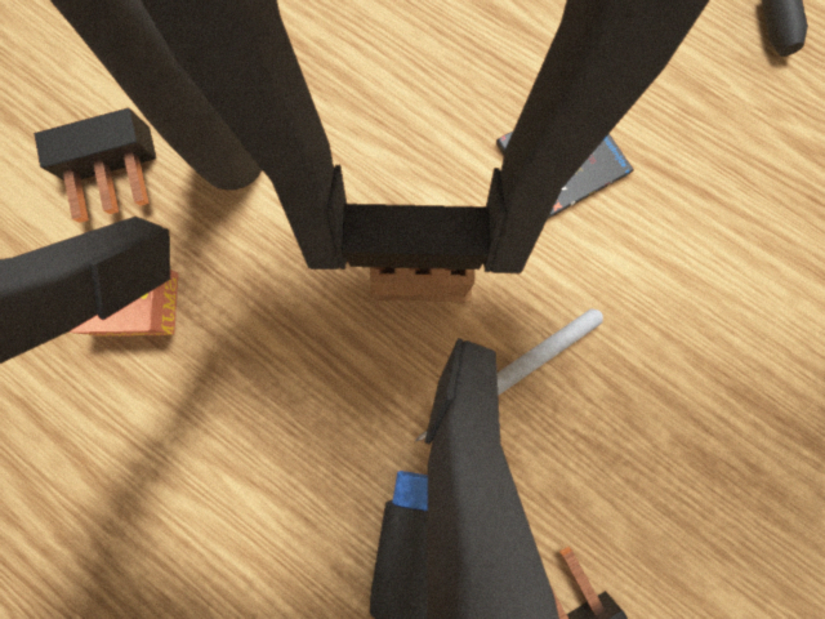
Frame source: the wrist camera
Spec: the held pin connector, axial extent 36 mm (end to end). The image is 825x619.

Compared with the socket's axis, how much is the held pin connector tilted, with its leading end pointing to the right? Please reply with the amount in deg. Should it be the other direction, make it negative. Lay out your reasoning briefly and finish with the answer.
Leading end at (414, 264)
30 mm back along its center line: (415, 236)
If it were straight, that would be at (415, 235)
The difference has a component of 0.1 px to the right
At about 3.74 px/mm, that's 0.1 / 3.74 = 0.0 mm
Its top leans asin(0.0 / 30) = 0° that way
Final answer: 0
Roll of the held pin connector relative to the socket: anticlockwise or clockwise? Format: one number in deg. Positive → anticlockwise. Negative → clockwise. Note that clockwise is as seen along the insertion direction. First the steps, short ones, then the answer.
Across its leading end, its midline runs from (374, 263) to (455, 265)
Matched to the socket, that would run from (374, 263) to (455, 265)
So it's rolled about 0°
Final answer: 0
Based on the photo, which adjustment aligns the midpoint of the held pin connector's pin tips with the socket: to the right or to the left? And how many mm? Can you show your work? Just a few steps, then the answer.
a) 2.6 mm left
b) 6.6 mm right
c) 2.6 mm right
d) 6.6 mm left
Leading end at (414, 264), socket at (422, 267)
Gap along the axis ≈ 0.2 mm
Pushed straight in, it lands at (414, 265)
Its miss has a component of 7.7 px to the left
Scale that way ≈ 2.95 px/mm
Offset = 7.7 / 2.95 = 2.6 mm
Final answer: c
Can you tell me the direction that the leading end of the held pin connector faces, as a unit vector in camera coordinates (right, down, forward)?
[0.00, 0.15, 0.99]
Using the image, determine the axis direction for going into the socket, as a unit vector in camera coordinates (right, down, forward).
[0.00, 0.15, 0.99]
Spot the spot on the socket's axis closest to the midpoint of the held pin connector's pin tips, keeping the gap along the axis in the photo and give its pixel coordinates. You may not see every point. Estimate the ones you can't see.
(422, 266)
